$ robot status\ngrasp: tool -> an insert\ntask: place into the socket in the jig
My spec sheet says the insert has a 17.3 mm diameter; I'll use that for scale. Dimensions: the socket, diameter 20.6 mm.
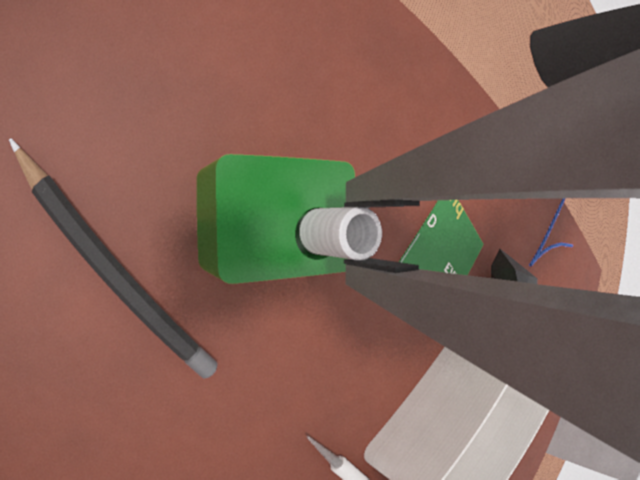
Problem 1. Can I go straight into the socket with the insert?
Yes. It's lined up and straight, so guide it straight in.
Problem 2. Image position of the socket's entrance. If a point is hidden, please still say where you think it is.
x=318, y=233
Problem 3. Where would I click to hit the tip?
x=319, y=231
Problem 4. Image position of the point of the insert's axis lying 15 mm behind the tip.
x=342, y=232
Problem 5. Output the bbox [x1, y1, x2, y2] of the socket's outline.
[295, 207, 340, 259]
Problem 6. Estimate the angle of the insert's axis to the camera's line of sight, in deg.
31
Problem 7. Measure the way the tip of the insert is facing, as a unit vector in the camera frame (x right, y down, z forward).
[-0.52, -0.05, 0.85]
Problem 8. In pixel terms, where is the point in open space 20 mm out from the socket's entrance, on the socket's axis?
x=348, y=235
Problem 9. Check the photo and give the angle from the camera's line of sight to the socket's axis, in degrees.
31
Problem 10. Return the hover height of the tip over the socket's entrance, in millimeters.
2.2
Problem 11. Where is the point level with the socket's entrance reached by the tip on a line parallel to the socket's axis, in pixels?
x=316, y=231
